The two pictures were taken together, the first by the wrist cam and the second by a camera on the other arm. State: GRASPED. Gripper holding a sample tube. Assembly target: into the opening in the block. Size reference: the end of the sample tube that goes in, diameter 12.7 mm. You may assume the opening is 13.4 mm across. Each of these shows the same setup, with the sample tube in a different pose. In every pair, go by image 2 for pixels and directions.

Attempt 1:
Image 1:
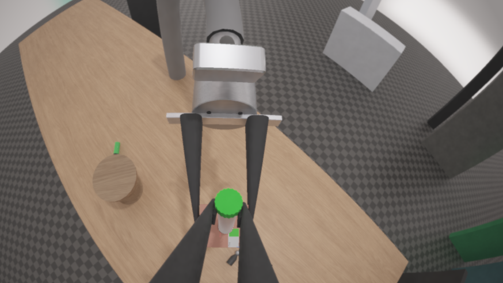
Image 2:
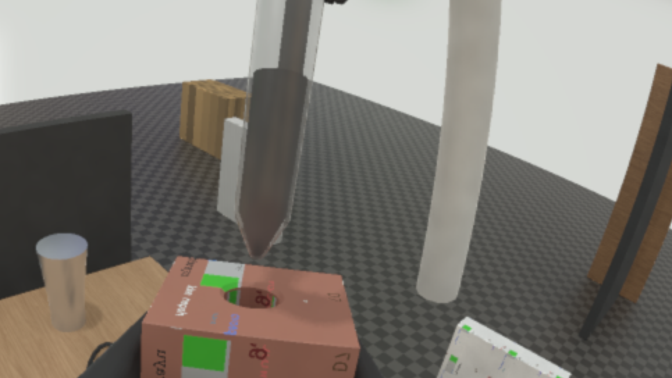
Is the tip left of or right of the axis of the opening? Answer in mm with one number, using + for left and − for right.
-0.1

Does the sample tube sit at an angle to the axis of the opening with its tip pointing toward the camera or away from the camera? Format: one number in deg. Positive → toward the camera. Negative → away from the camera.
-15.7
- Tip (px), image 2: x=256, y=255
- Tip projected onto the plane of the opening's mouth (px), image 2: x=252, y=291

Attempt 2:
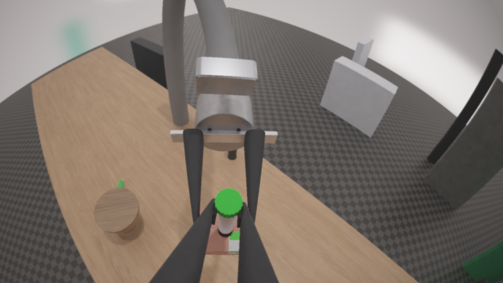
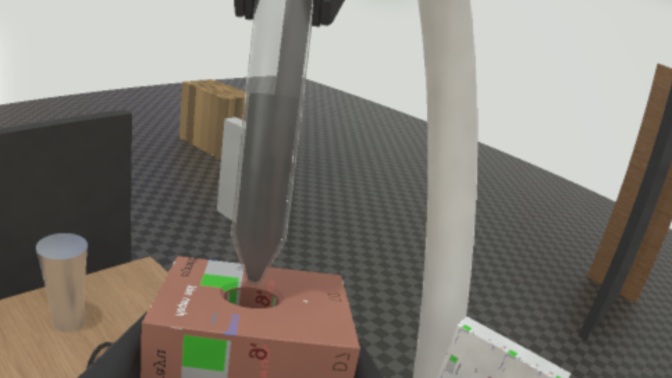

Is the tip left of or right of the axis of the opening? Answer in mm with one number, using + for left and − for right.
0.0

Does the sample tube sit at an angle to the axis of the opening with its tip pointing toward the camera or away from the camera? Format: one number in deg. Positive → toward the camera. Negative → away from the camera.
0.0
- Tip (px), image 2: x=253, y=282
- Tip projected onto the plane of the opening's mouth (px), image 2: x=251, y=294

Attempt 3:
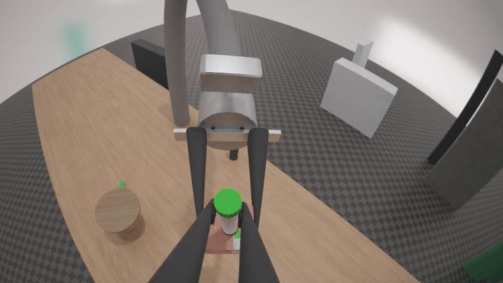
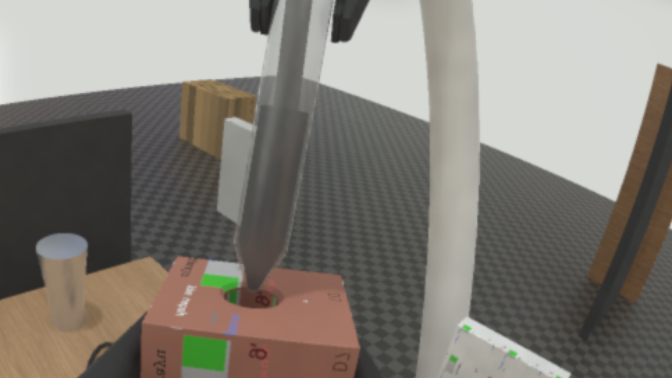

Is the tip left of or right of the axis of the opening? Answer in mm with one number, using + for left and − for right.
-0.1

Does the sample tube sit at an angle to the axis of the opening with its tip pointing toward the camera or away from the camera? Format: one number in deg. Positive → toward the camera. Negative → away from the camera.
-0.1
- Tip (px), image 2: x=252, y=290
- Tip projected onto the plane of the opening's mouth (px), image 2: x=252, y=291
